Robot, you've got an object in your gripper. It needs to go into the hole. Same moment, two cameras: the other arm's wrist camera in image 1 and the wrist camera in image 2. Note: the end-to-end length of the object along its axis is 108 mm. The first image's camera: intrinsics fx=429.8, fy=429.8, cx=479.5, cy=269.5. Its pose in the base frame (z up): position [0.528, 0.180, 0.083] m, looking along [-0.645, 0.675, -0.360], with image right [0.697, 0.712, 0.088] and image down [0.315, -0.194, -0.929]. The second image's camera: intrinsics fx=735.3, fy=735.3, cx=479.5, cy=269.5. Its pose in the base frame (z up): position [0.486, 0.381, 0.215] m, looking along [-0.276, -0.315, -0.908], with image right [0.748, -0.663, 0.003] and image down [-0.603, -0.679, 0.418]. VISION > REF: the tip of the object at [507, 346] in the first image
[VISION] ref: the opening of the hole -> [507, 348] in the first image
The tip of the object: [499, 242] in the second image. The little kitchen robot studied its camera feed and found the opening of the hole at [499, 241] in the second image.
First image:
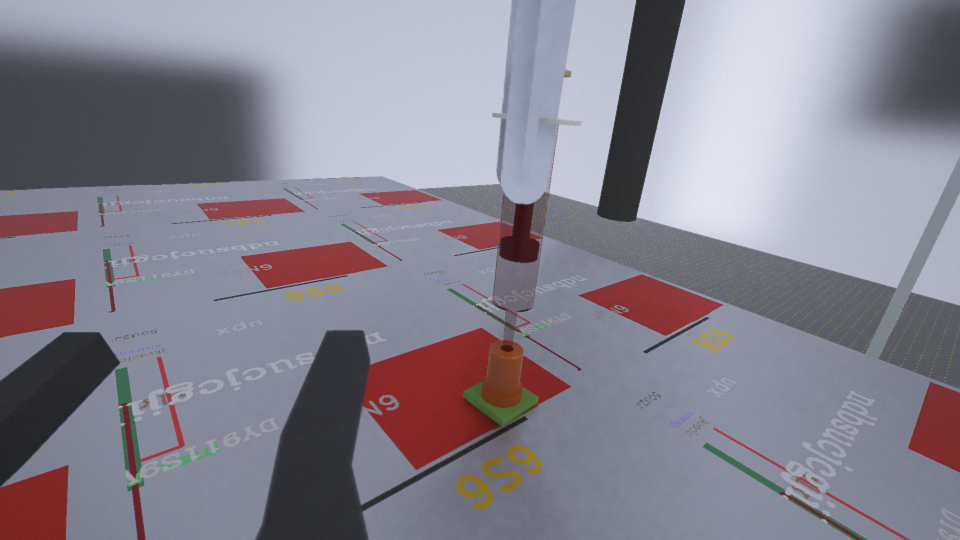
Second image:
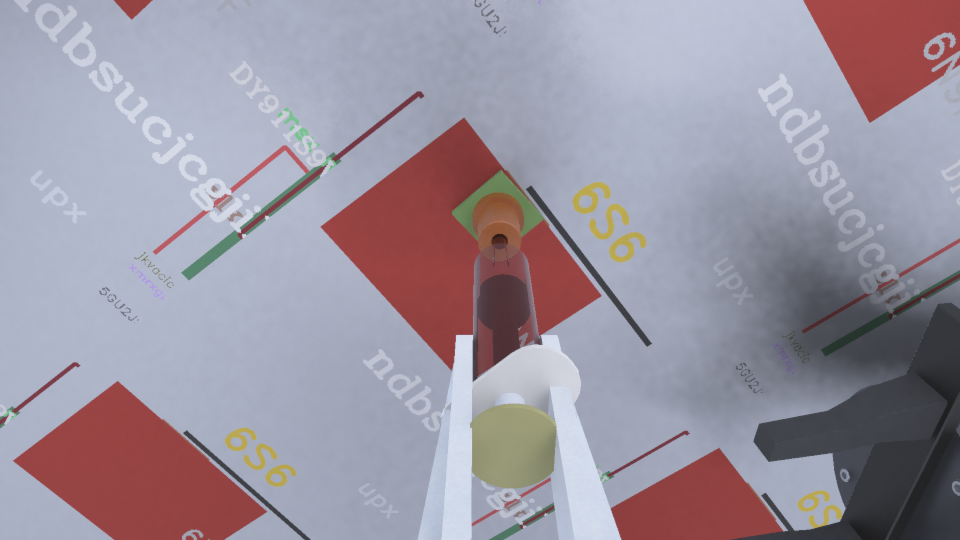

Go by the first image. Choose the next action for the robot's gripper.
It's lined up and straight, so slide it straight in.
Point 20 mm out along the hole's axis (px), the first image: [512, 306]
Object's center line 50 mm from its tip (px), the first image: [521, 234]
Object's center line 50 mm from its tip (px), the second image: [504, 313]
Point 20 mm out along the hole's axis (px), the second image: [501, 266]
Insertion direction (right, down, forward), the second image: [0.00, -0.42, 0.91]
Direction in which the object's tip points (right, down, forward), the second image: [0.00, -0.42, 0.91]
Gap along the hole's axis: 0.7 mm
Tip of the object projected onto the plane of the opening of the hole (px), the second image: [499, 241]
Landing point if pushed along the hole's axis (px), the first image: [507, 348]
